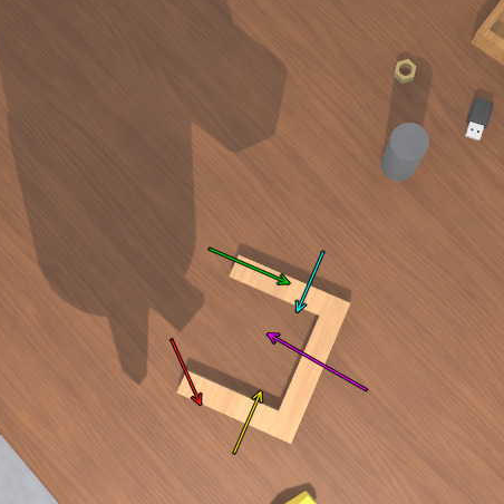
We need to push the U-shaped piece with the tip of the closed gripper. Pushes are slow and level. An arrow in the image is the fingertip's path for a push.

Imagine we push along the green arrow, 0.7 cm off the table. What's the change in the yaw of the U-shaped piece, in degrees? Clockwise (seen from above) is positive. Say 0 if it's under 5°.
24
